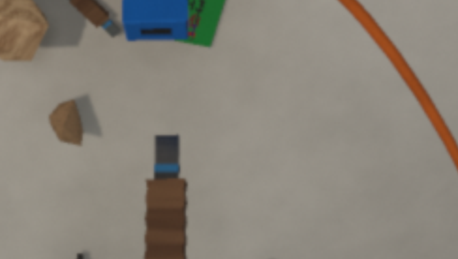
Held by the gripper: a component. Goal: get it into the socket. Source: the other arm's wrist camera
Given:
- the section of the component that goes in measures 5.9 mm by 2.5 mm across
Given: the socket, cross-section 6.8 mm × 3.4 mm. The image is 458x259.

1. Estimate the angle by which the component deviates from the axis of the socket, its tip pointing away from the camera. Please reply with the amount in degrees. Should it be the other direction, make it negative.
-2
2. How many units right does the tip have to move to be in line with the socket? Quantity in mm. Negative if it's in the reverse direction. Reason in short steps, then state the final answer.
Tip at (167, 135), socket at (156, 31)
Gap along the axis ≈ 13.9 mm
Pushed straight in, it lands at (167, 83)
Its miss has a component of 10.7 px right
Scale that way ≈ 4.27 px/mm
Offset = 10.7 / 4.27 = 2.5 mm
Answer: -2.5
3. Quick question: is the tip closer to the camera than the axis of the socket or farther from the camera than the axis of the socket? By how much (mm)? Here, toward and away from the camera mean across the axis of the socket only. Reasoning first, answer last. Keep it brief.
Tip at (167, 135), socket at (156, 31)
Gap along the axis ≈ 13.9 mm
Pushed straight in, it lands at (167, 83)
Its miss has a component of 51.4 px farther from the camera
Scale that way ≈ 1.56 px/mm
Offset = 51.4 / 1.56 = 32.9 mm
Answer: 32.9 mm farther
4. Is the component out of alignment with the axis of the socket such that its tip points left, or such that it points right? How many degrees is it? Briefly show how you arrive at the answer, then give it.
Tip at (167, 135)
30 mm back along its center line: (165, 256)
If it were straight, that would be at (168, 255)
The difference has a component of 2.3 px left
At about 4.22 px/mm, that's 2.3 / 4.22 = 0.5 mm
Its tail end leans asin(0.5 / 30) = 1° that way, so its tip points right
Answer: 1 degree right
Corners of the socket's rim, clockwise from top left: (139, 28), (171, 28), (172, 34), (141, 35)
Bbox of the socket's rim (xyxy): [139, 28, 172, 35]
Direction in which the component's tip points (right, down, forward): [0.02, -0.91, 0.43]
